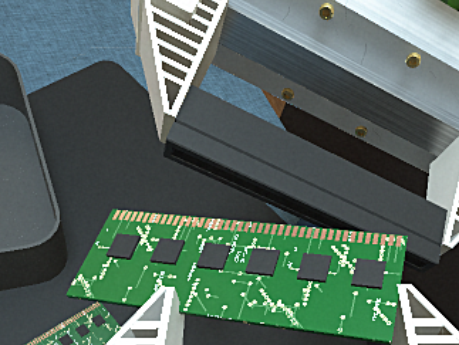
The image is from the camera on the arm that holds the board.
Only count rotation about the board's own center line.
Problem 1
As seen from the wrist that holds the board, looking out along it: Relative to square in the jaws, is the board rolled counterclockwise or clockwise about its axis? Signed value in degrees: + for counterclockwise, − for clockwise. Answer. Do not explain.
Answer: +7.3
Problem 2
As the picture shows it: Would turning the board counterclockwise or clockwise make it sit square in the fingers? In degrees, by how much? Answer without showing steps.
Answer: 7.3° clockwise
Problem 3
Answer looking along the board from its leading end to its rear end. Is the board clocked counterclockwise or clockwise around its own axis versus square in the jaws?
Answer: Clockwise
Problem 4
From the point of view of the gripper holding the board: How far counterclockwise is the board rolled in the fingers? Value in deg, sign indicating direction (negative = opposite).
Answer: +7.3
